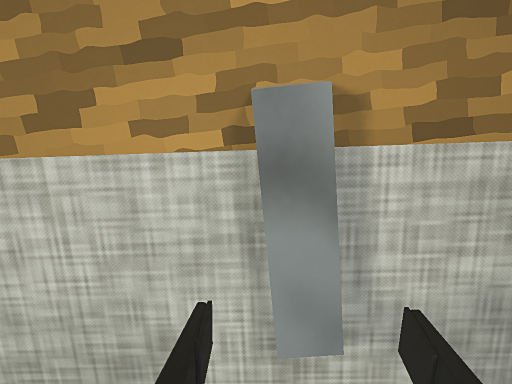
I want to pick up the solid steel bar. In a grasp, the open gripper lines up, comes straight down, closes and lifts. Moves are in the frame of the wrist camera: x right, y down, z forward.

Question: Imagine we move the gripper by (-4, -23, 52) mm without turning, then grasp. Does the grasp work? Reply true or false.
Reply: true

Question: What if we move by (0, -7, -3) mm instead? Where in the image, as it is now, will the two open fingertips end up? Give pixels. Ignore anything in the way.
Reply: (212, 304) and (405, 311)
